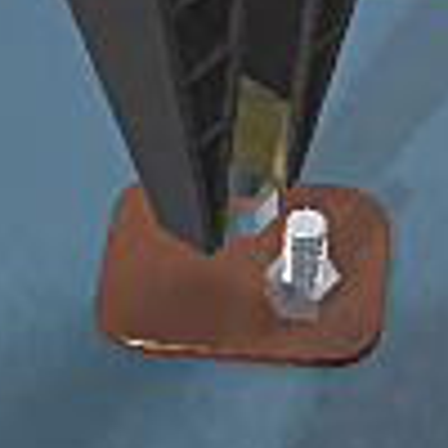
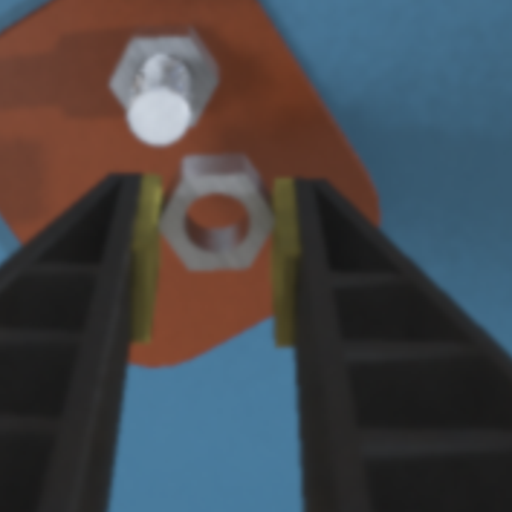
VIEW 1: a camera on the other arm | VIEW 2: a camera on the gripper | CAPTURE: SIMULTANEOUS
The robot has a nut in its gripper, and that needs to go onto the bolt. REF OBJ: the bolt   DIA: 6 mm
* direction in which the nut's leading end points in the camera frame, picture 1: [0.09, 0.62, 0.78]
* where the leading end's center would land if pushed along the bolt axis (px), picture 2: (216, 194)
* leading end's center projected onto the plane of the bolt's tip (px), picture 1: (239, 220)
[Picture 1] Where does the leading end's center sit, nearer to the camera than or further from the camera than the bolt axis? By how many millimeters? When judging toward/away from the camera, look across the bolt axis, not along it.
0.0 mm
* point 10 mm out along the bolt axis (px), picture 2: (152, 153)
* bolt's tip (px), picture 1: (305, 222)
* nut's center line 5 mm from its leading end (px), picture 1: (238, 187)
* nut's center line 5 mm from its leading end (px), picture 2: (216, 222)
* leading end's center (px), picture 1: (239, 212)
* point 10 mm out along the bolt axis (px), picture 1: (309, 172)
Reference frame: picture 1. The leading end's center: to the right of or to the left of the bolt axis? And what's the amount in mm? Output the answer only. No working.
left, 9.5 mm
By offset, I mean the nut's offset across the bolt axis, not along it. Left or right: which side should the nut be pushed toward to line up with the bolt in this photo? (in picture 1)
right
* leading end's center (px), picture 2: (216, 200)
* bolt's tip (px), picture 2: (158, 117)
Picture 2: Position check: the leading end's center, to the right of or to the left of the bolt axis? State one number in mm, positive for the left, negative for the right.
-6.1
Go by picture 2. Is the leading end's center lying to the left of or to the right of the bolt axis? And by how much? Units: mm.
right, 6.1 mm
